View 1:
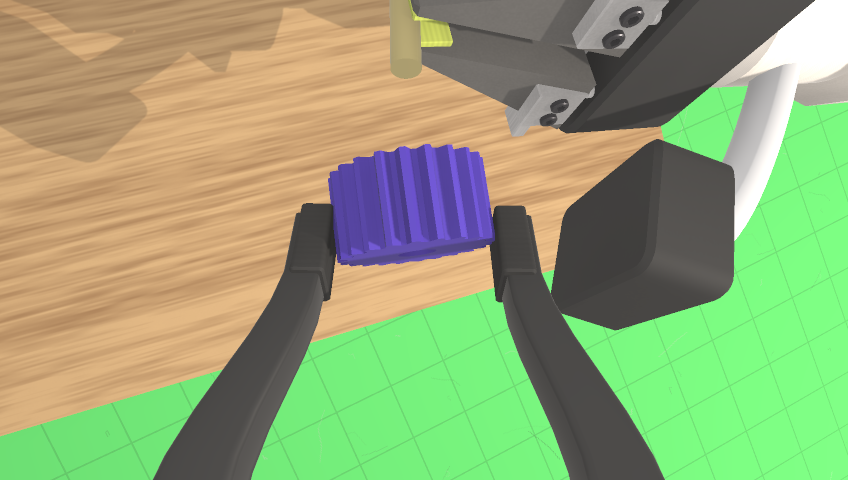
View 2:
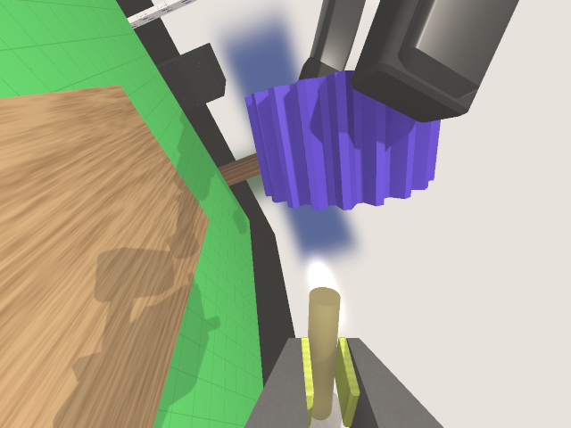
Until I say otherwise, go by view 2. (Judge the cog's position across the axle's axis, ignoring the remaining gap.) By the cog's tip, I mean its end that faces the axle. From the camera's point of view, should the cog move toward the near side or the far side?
Toward the near side.

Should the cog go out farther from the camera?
No

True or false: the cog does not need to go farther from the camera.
True

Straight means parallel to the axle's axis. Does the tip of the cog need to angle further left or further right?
Further left

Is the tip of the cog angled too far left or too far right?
Too far right

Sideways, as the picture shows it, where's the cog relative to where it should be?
Too far right

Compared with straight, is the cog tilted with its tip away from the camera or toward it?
It's tilted with its tip away from the camera.

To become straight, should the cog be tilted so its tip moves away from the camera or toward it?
It should be tilted so its tip moves toward the camera.

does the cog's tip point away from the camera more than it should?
yes
